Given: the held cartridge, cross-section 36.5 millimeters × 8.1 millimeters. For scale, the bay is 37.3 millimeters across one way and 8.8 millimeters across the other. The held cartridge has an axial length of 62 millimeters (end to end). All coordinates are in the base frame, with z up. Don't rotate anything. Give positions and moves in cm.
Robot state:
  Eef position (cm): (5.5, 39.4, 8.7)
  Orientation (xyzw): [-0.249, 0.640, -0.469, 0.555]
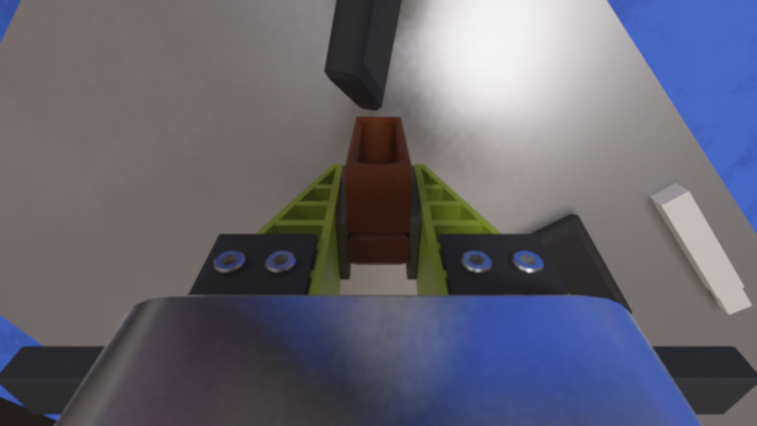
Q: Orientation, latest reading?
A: [-0.249, 0.640, -0.469, 0.555]
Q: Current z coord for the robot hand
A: 8.7 cm
